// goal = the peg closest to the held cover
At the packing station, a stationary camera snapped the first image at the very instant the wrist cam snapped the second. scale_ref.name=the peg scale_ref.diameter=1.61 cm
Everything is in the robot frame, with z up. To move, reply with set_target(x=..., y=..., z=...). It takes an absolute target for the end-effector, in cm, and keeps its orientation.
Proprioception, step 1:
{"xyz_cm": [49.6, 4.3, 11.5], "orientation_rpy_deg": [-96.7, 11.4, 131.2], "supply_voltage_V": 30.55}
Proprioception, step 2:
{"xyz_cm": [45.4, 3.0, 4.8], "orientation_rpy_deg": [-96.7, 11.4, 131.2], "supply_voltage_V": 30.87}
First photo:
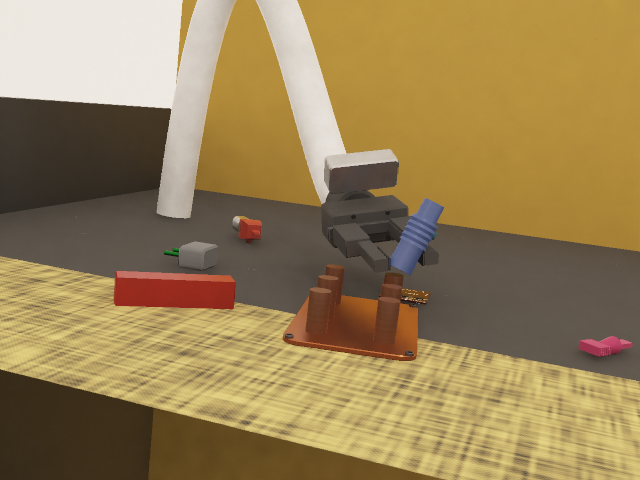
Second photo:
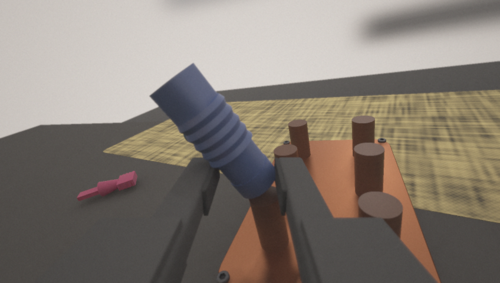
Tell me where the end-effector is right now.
[45.4, 3.0, 4.8]

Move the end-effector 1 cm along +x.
set_target(x=46.4, y=3.0, z=4.8)

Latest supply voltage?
30.87 V
